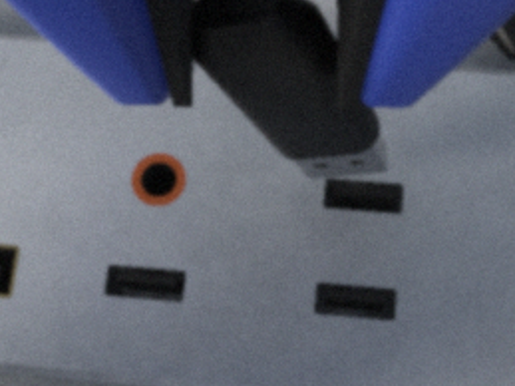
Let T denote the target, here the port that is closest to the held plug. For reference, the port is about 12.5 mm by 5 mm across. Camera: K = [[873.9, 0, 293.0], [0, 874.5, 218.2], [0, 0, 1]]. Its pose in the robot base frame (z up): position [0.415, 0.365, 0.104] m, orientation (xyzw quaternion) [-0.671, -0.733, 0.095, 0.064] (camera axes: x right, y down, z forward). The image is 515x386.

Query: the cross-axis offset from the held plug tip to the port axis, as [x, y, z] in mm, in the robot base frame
[2.5, 3.0, 0.0]
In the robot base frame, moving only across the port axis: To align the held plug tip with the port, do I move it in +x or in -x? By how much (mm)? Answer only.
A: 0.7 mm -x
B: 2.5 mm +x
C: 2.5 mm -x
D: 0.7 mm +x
B
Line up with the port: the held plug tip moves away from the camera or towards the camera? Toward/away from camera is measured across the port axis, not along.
towards
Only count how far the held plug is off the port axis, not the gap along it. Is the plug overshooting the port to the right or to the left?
left
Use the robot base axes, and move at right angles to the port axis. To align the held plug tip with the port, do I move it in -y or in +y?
+y
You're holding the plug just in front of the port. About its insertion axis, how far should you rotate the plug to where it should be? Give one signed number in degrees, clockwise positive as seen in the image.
+5.8°
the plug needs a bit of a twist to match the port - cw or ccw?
cw
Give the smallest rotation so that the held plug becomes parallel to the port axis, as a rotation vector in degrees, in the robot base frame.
[-15, 1, 0]
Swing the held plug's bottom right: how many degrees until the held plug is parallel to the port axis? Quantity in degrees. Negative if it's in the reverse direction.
-14.8
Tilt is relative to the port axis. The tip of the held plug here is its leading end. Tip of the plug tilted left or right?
Right
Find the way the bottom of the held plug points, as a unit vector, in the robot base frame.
[0.02, 0.25, -0.97]
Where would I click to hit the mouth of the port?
(363, 196)
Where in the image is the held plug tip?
(347, 161)
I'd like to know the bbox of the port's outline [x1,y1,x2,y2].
[322, 177, 404, 214]
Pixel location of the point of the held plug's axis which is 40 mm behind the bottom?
(261, 42)
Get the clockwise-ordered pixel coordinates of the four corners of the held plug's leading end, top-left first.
(308, 151), (387, 143), (388, 172), (308, 179)
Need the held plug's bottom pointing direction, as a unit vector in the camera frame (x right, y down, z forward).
[0.29, 0.26, 0.92]
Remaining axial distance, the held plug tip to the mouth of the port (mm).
Can't tell exactly from nearly end-on: roughly 5 to 20 mm. A look from the side would settle it.
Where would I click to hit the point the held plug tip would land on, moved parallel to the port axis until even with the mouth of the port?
(346, 179)
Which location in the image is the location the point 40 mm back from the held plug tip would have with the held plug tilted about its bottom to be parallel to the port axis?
(357, 50)
